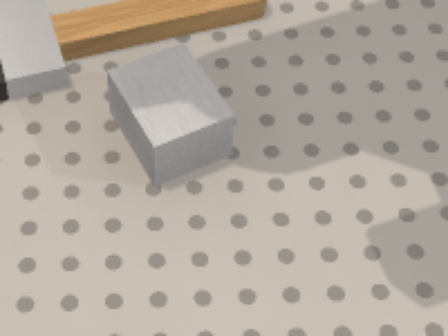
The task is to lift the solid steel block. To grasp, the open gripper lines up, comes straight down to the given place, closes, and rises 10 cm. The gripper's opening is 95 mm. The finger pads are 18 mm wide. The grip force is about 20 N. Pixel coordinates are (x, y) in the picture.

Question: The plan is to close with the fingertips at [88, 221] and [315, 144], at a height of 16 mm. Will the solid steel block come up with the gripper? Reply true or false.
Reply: false
